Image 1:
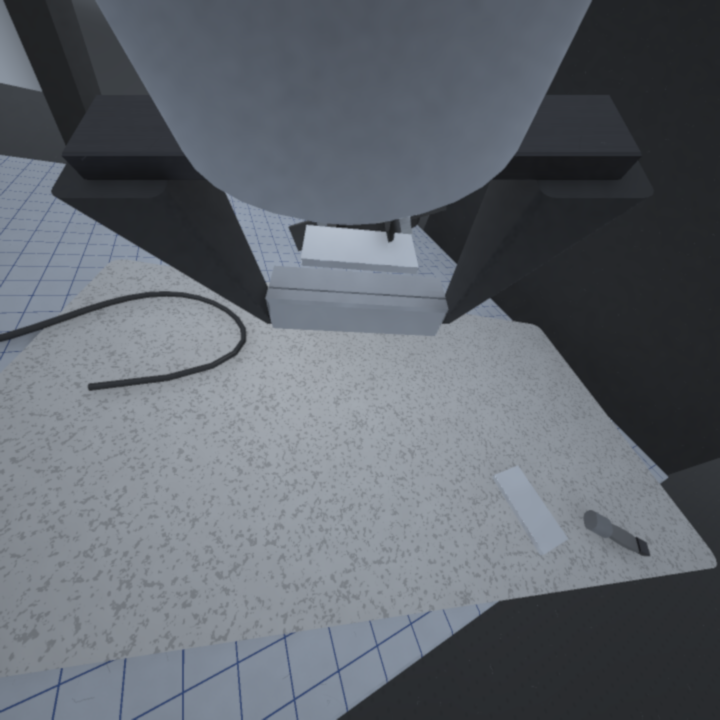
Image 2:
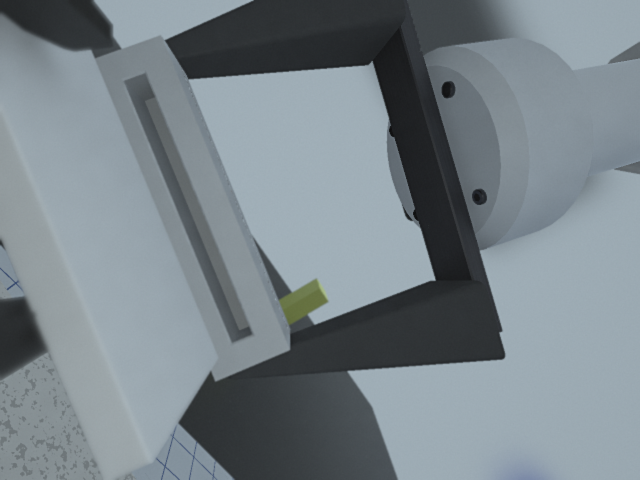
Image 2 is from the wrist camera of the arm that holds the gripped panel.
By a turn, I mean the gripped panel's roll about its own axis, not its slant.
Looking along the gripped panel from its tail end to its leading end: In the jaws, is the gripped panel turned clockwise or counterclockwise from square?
Counterclockwise
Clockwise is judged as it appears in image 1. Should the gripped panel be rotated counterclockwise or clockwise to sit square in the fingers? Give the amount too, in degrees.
Counterclockwise, 22°
